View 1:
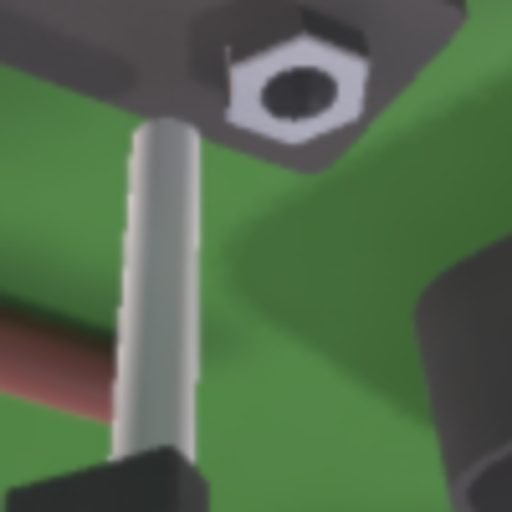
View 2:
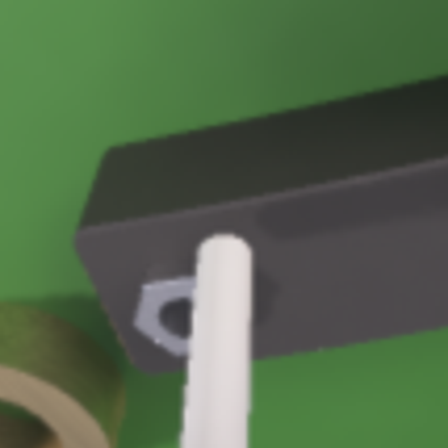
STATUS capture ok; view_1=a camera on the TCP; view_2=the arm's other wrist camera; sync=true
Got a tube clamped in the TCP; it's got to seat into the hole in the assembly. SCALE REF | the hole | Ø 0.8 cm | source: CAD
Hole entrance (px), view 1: [299, 94]
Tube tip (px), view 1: [166, 141]
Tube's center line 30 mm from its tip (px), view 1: [155, 387]
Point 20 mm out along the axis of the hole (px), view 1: [325, 251]
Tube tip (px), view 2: [225, 256]
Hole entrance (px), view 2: [186, 319]
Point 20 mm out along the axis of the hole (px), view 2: [165, 426]
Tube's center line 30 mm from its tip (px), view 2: [215, 424]
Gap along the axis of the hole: 1.4 mm
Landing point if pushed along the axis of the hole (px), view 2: [226, 249]
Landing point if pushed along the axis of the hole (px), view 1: [165, 132]
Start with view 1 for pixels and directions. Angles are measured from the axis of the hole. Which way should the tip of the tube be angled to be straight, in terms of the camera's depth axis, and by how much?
Toward the camera, 2.1°
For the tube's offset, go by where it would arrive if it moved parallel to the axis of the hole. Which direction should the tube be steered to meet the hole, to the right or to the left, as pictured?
It should be steered to the right.
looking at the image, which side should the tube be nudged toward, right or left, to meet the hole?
right
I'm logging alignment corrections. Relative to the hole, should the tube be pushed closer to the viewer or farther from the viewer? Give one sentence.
It should be pushed closer to the viewer.
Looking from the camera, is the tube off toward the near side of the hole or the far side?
Far side
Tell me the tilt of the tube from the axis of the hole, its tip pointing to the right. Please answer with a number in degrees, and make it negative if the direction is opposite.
4.3
